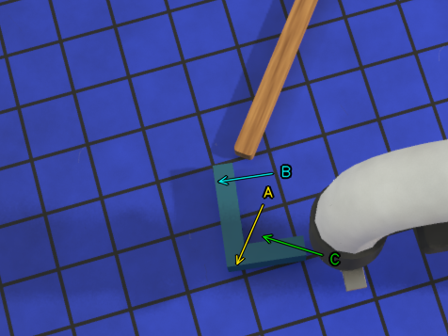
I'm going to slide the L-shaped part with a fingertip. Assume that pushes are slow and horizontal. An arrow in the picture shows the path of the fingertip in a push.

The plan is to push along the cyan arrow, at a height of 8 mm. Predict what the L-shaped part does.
It slides, and turns counterclockwise by about 20° (seen from above).
